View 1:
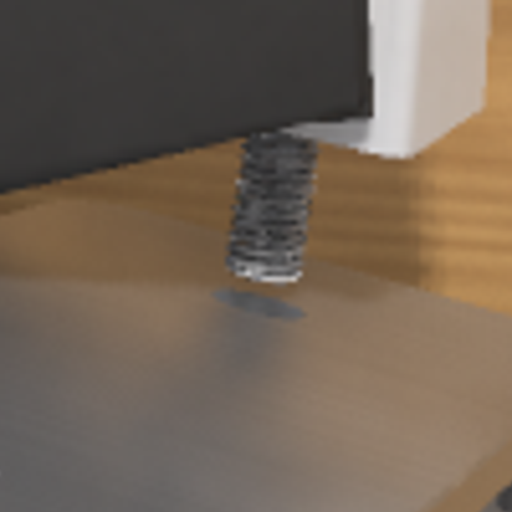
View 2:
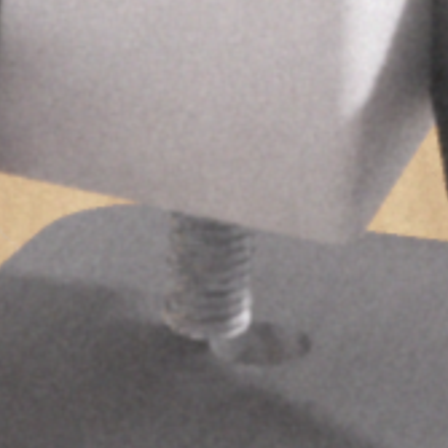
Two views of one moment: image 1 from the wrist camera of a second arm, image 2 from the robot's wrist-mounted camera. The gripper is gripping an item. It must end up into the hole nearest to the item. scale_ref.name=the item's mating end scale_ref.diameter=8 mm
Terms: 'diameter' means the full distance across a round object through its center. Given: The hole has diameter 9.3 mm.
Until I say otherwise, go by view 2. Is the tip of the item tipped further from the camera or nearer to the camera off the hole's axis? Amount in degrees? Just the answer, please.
3.8 degrees further
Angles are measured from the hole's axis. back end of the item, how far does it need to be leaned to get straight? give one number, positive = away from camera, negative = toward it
+3.8°
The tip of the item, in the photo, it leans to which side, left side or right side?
left
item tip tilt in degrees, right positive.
-3.8
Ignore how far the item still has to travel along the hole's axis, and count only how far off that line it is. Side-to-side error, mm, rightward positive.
-5.1 mm
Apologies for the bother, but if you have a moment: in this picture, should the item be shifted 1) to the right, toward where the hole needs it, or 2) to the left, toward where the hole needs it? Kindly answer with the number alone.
1
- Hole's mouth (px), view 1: (258, 304)
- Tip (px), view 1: (262, 271)
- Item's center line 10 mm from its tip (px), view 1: (276, 173)
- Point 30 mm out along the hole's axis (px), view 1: (321, 5)
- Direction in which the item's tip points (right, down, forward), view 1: [-0.14, 0.99, 0.03]
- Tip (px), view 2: (205, 319)
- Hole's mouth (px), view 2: (261, 343)
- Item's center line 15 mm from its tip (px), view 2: (217, 166)
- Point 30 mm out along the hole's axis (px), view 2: (265, 24)
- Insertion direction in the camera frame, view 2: [-0.01, 0.98, 0.18]
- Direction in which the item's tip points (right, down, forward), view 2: [-0.07, 0.97, 0.25]
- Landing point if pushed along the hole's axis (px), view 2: (205, 342)
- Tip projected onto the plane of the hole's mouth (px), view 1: (258, 293)
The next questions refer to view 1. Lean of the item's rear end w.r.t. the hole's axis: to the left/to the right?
Left
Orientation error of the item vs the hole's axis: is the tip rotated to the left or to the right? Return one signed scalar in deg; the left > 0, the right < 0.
-3.5
